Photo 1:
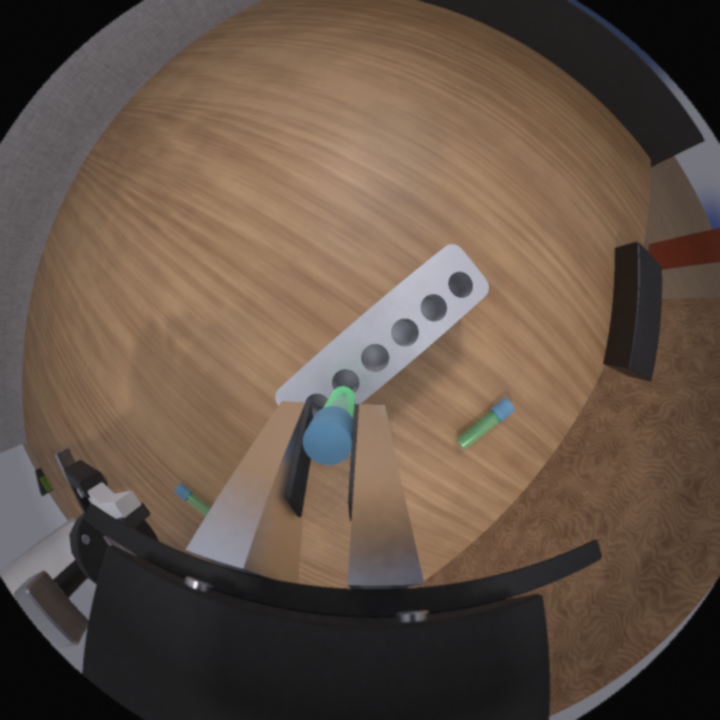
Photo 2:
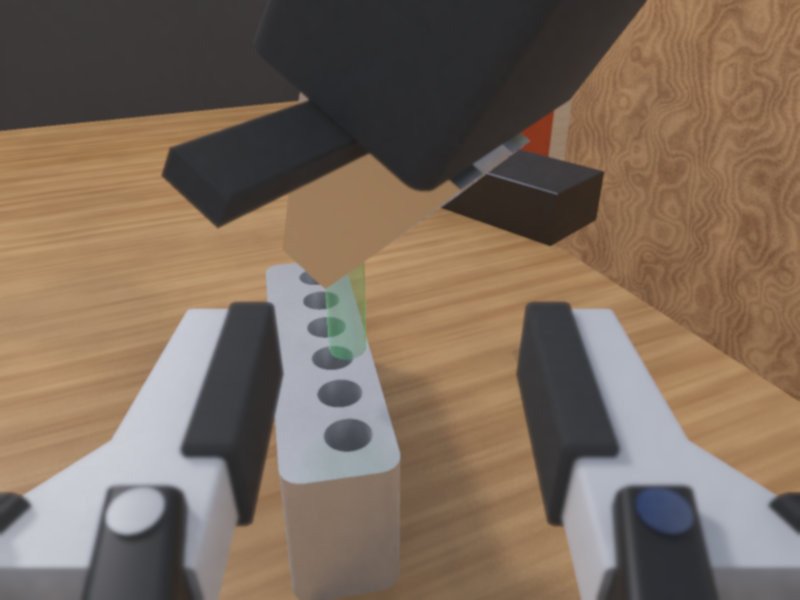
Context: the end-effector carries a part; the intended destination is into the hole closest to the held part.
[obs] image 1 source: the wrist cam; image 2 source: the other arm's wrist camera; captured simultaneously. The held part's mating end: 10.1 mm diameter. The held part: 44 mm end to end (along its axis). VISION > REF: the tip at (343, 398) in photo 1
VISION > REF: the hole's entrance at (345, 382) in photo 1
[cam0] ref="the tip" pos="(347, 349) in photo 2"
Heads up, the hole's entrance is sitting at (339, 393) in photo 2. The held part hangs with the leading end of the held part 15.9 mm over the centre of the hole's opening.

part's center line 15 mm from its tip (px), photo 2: (345, 302)
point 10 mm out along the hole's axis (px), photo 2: (338, 364)
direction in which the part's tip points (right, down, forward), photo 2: [-0.01, 0.86, 0.50]
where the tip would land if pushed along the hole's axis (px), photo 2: (349, 395)
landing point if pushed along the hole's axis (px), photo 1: (346, 389)
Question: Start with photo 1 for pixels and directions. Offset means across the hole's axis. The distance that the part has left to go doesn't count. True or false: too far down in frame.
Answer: True
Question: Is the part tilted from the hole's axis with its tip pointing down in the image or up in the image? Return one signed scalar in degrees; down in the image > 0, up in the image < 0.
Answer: 0
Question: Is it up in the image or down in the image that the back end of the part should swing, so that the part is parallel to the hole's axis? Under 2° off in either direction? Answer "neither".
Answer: neither
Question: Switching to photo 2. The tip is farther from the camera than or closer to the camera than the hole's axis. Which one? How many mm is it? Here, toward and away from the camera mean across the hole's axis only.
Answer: 2 mm closer
